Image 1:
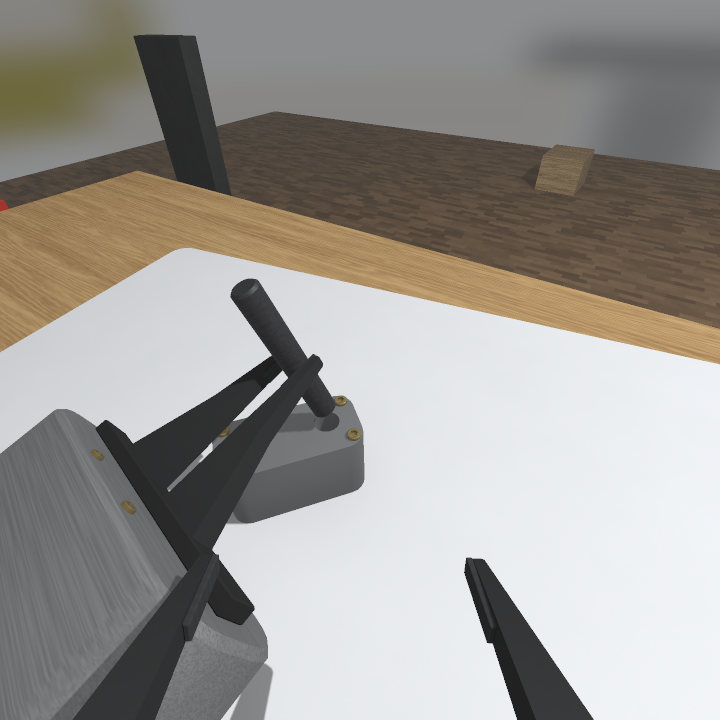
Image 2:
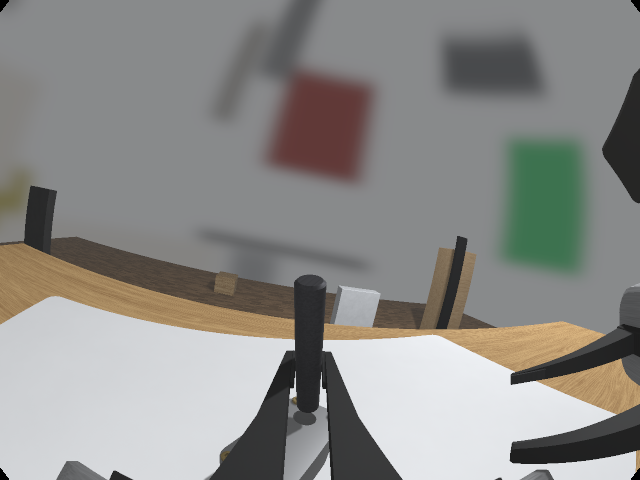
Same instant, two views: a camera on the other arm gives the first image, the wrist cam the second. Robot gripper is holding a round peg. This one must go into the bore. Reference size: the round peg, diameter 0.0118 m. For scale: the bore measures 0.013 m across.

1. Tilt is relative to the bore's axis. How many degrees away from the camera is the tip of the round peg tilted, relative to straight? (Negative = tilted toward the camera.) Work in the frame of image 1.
2°
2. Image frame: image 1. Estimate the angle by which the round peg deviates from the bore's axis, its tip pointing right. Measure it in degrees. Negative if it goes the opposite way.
18
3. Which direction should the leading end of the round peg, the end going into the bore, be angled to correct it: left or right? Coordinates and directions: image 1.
left
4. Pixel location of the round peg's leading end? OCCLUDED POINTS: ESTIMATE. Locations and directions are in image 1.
x=325, y=408
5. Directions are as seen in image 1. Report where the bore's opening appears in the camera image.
x=326, y=421
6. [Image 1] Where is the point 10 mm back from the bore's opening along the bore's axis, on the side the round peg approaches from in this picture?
x=325, y=408
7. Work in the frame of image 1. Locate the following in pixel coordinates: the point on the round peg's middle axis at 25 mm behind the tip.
x=303, y=376
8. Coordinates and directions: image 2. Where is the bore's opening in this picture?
x=304, y=417
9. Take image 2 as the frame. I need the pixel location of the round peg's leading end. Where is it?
x=307, y=405
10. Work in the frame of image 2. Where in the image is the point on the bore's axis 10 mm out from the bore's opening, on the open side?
x=307, y=405
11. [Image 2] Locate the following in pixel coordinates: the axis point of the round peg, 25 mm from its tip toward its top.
x=308, y=376
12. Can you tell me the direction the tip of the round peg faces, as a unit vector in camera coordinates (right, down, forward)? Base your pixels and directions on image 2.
[-0.04, 0.96, 0.29]
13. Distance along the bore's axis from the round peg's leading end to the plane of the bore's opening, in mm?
9.7 mm
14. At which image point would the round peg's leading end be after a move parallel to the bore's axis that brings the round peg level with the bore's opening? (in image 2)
x=304, y=417
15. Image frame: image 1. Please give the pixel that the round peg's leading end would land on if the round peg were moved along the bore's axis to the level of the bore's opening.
x=326, y=421
